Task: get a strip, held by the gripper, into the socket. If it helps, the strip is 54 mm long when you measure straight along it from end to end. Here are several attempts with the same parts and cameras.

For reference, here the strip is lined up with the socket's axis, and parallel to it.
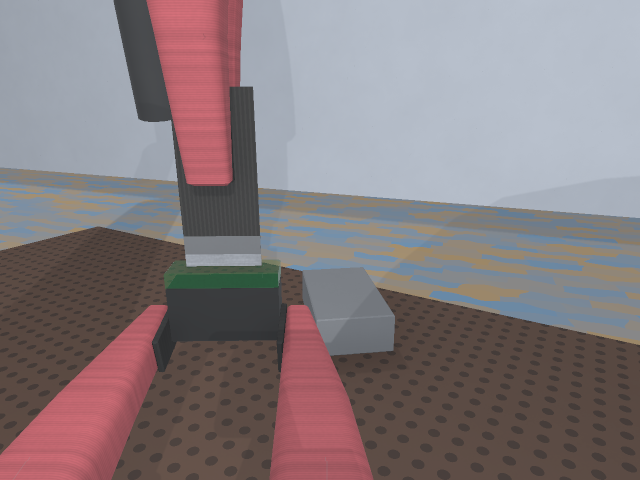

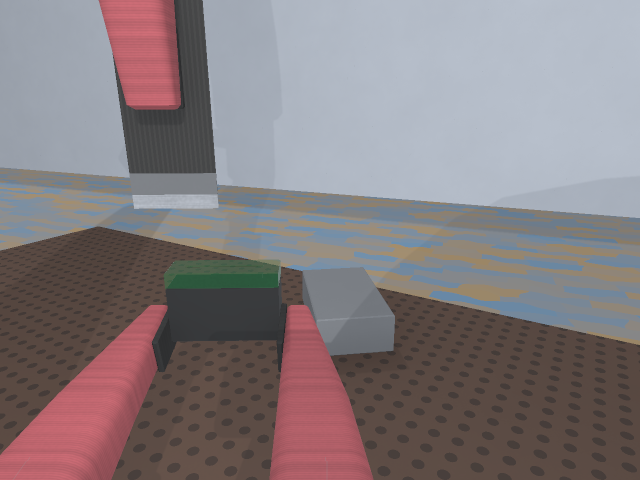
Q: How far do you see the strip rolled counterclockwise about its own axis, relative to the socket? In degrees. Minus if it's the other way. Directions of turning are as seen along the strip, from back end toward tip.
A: 0
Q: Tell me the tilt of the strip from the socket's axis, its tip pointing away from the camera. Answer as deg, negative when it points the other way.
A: 0
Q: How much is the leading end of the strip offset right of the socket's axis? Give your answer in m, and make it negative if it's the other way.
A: -0.0122
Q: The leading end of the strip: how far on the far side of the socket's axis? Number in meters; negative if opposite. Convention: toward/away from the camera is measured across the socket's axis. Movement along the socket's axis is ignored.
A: -0.0063
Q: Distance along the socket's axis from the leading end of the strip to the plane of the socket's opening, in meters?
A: 0.0216 m

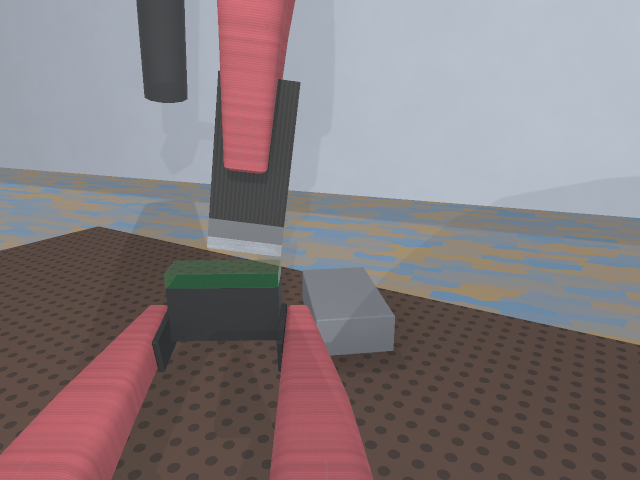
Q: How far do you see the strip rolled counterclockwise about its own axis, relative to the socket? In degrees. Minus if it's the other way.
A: 0
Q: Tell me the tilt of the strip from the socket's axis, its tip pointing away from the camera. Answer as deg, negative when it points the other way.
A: 0
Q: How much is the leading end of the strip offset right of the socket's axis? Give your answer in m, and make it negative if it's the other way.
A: 0.0065
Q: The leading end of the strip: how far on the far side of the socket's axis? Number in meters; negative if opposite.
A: 0.0022
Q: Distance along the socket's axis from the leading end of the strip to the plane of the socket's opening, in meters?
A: 0.0034 m

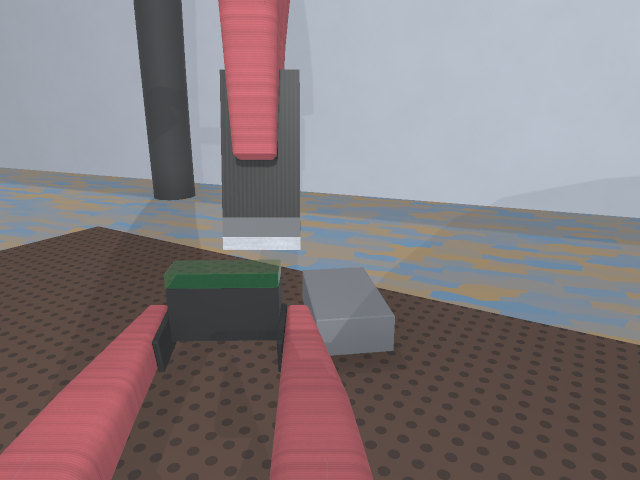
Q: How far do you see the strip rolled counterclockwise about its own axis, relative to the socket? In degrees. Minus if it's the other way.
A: 0
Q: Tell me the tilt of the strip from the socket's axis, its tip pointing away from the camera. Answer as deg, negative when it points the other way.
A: -14
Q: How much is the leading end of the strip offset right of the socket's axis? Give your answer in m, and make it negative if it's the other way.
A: 0.0119
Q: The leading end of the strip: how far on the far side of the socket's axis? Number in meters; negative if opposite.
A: -0.0048
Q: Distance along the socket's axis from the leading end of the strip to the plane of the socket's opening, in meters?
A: 0.0065 m

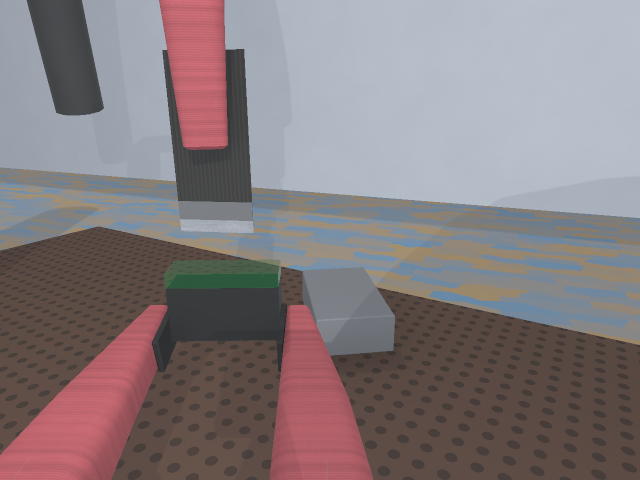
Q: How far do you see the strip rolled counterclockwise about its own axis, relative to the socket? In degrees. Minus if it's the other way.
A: -7
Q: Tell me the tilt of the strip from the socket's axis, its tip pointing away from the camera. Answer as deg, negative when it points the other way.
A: 0
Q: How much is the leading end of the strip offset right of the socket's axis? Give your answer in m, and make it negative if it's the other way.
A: -0.0013
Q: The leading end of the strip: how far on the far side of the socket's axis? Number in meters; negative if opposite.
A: 0.0050
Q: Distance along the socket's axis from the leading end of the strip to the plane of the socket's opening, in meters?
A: 0.0100 m

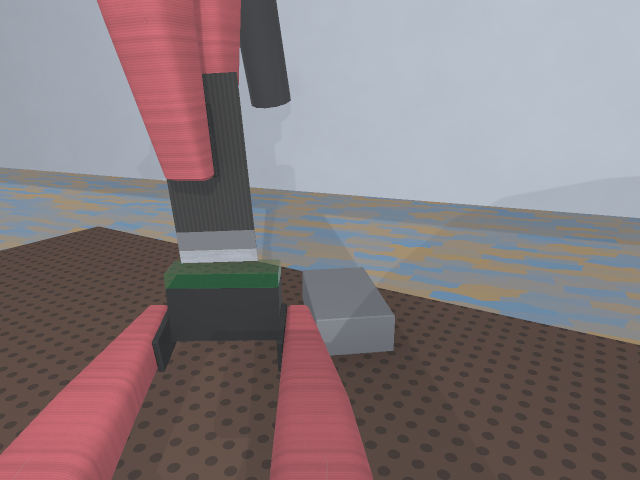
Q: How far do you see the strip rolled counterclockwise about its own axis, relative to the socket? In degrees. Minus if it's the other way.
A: -3
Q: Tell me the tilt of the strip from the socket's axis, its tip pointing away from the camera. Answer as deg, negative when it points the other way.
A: 1
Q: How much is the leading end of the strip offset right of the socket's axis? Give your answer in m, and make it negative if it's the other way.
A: -0.0013
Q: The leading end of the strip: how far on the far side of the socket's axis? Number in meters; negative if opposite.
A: -0.0043
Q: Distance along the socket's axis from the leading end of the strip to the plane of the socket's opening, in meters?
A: 0.0033 m

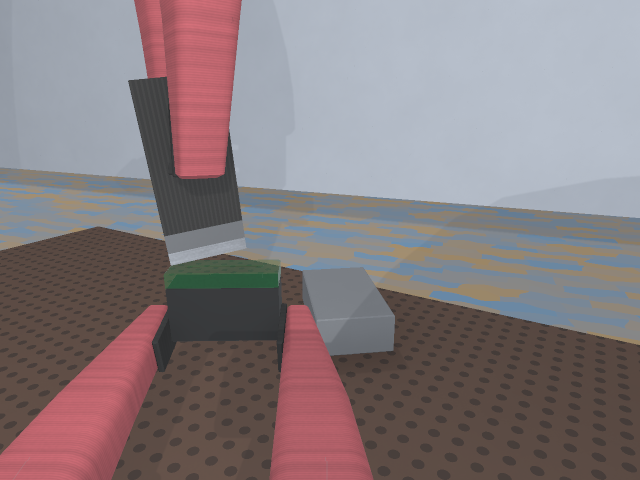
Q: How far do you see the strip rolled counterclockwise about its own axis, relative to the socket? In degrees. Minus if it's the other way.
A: 22
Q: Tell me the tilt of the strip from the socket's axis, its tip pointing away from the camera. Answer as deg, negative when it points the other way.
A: 7
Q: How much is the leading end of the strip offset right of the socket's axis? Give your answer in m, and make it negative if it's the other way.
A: -0.0043
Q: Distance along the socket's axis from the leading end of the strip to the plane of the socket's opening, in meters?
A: 0.0034 m

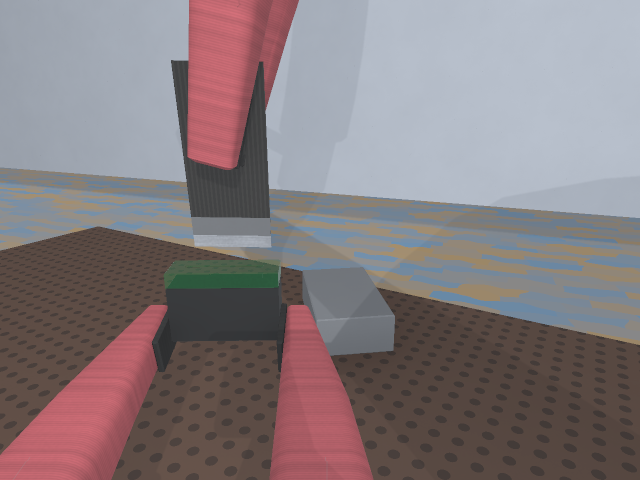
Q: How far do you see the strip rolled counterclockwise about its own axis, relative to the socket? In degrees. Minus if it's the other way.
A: -1
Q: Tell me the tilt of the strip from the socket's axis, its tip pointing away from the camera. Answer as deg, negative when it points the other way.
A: 8
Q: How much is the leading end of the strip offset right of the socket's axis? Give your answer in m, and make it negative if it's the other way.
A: 0.0032
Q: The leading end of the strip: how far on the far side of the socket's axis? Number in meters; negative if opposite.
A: -0.0016
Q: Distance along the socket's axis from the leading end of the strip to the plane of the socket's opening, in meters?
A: 0.0069 m
